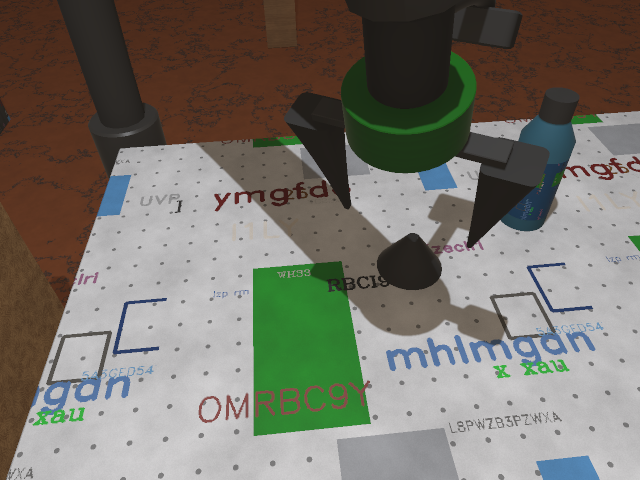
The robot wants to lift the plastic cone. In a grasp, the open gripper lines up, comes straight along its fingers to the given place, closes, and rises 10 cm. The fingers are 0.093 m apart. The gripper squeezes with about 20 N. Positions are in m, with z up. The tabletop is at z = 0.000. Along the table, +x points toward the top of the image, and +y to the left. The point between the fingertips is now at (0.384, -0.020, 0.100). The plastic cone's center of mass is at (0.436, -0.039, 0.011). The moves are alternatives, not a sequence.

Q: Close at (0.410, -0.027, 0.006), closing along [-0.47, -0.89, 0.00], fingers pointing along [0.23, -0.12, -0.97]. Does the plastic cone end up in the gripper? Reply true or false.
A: false

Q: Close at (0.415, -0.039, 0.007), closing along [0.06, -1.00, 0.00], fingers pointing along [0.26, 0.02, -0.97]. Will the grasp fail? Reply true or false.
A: true

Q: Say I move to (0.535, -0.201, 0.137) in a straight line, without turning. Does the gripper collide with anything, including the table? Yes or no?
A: No

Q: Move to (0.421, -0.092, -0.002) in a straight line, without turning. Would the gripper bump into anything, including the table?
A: Yes.
